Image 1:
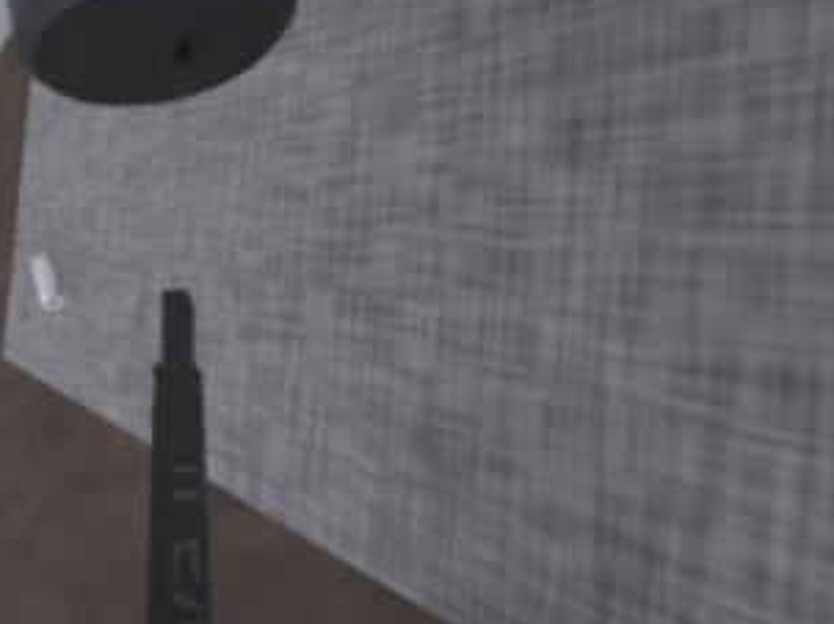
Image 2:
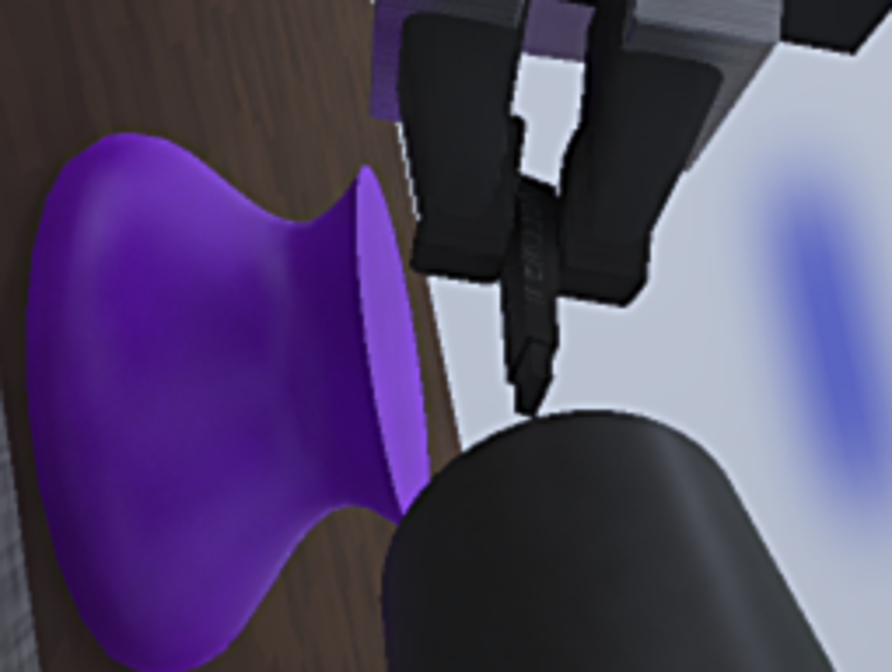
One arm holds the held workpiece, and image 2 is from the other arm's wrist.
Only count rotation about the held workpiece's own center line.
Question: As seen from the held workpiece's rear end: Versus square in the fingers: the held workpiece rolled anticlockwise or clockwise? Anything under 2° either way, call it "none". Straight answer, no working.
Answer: anticlockwise
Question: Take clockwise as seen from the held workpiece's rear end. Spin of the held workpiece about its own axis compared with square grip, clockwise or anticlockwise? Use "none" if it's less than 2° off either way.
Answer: anticlockwise
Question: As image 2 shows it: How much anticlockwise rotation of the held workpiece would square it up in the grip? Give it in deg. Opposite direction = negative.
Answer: 12
